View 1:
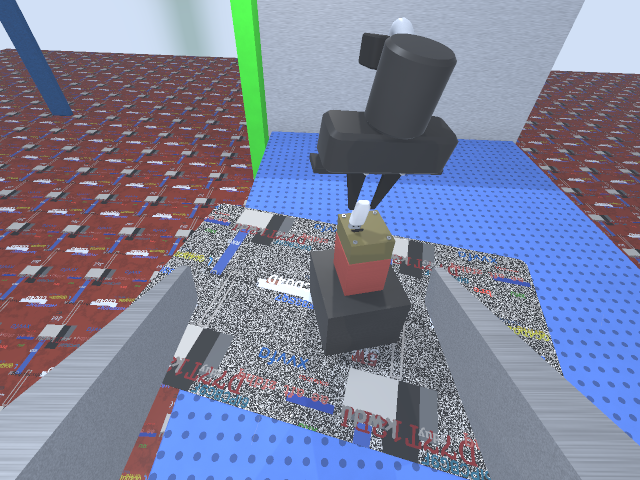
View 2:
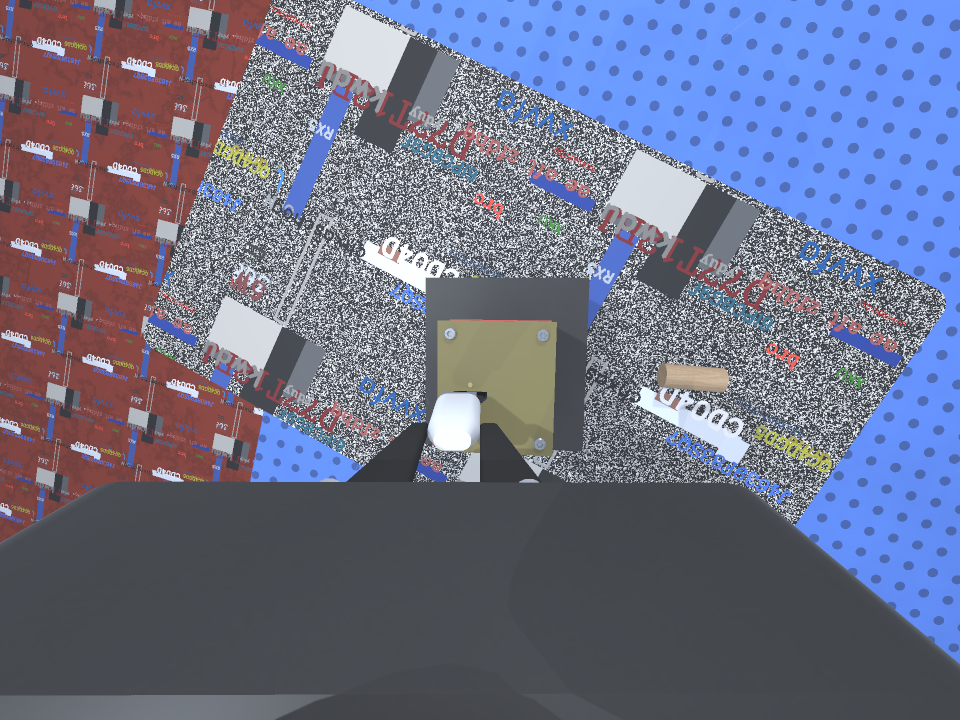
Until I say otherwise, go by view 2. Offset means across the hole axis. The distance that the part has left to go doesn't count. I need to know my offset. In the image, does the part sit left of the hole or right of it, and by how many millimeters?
Left of it, 3.9 mm
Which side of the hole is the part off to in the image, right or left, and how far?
Left, 3.9 mm
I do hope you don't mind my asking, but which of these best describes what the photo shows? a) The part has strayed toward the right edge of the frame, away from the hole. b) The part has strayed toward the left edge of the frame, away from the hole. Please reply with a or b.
b
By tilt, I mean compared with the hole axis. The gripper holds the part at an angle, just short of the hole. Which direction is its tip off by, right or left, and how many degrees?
Left, 6 degrees
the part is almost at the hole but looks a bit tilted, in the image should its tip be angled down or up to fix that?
its tip should be angled down.
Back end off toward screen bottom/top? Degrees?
Toward screen bottom, 9°
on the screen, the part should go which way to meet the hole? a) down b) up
a
